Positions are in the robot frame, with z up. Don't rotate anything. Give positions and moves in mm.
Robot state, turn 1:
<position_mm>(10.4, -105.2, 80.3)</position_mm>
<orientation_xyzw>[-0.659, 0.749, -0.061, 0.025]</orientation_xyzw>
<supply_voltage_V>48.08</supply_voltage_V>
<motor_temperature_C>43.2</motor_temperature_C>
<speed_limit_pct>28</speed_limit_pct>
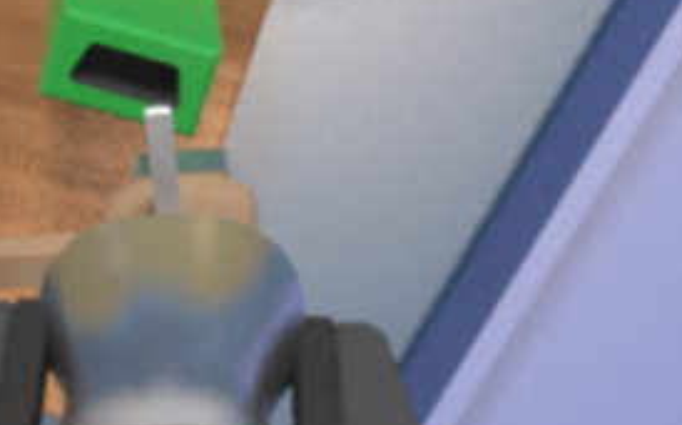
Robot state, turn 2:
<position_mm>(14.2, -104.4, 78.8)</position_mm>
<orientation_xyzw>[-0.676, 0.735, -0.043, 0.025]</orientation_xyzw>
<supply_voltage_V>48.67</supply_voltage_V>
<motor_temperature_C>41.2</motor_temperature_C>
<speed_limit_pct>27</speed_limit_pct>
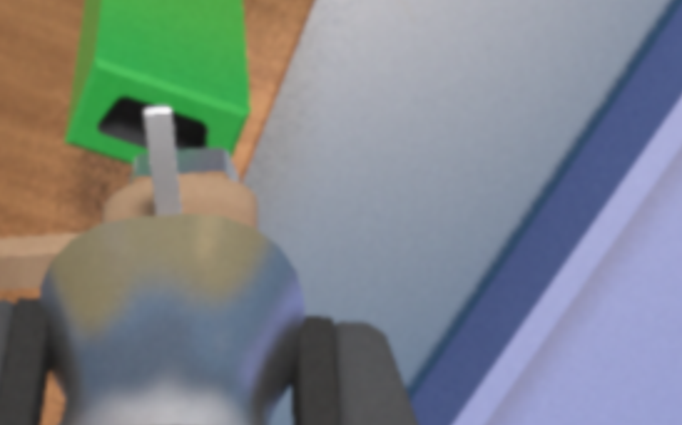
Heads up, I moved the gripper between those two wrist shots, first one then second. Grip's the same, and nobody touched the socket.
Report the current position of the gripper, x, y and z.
(14.2, -104.4, 78.8)
